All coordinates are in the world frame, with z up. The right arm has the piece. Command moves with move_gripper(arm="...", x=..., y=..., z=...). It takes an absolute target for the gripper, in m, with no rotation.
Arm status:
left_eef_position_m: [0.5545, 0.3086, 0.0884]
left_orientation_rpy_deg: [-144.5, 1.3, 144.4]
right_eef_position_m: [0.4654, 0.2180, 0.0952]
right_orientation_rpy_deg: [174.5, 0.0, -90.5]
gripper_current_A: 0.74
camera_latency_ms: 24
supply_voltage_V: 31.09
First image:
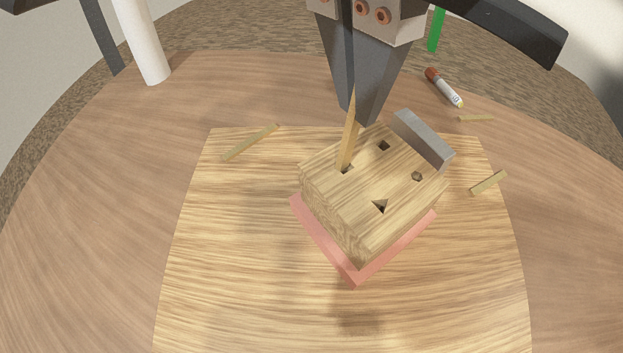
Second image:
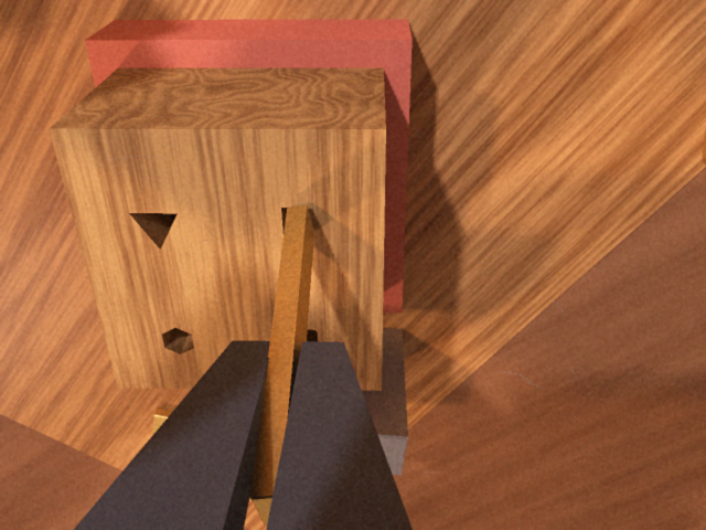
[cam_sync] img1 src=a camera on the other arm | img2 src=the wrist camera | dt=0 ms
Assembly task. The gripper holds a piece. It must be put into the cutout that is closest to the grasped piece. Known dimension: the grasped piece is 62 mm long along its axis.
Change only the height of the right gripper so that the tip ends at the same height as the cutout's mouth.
move_gripper(arm="right", x=0.4654, y=0.2180, z=0.0941)
